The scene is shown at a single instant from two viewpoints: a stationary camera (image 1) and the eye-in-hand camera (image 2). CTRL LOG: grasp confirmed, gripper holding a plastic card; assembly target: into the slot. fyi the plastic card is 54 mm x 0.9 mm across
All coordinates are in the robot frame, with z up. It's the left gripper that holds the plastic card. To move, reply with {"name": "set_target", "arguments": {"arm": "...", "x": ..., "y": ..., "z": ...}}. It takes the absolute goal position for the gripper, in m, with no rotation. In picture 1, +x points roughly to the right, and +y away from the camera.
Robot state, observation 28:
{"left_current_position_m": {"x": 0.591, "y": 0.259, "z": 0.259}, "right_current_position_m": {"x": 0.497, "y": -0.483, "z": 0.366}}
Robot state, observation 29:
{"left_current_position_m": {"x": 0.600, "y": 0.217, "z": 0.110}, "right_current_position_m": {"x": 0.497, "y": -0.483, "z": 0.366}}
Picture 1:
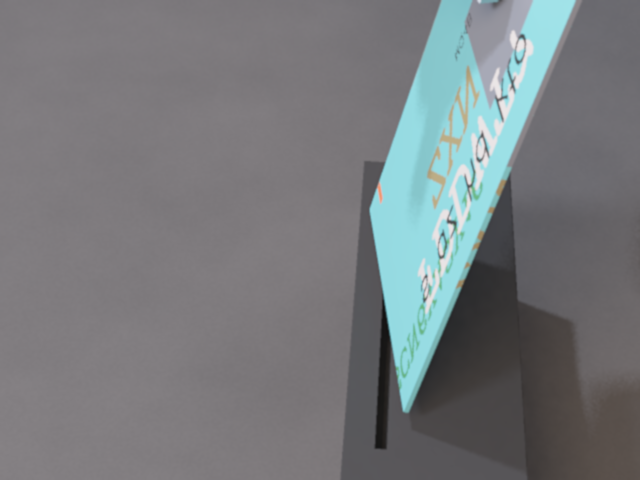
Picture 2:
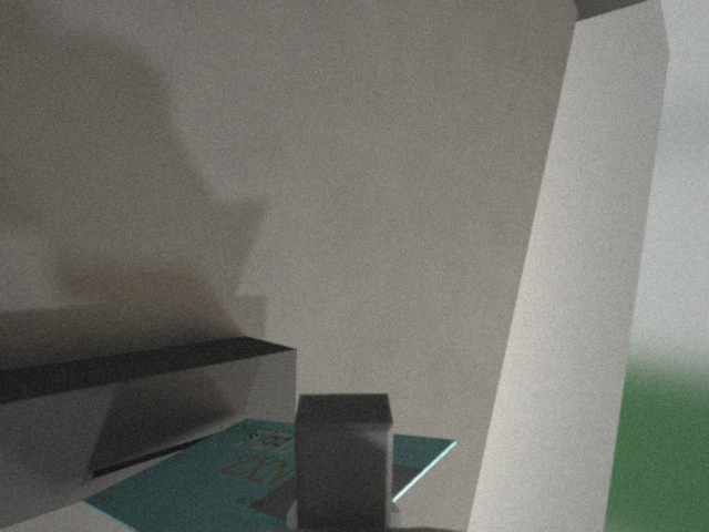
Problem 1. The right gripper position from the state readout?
{"x": 0.497, "y": -0.483, "z": 0.366}
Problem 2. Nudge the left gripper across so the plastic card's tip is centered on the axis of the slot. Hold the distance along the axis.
{"name": "set_target", "arguments": {"arm": "left", "x": 0.600, "y": 0.212, "z": 0.110}}
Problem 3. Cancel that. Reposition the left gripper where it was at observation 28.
{"name": "set_target", "arguments": {"arm": "left", "x": 0.591, "y": 0.259, "z": 0.259}}
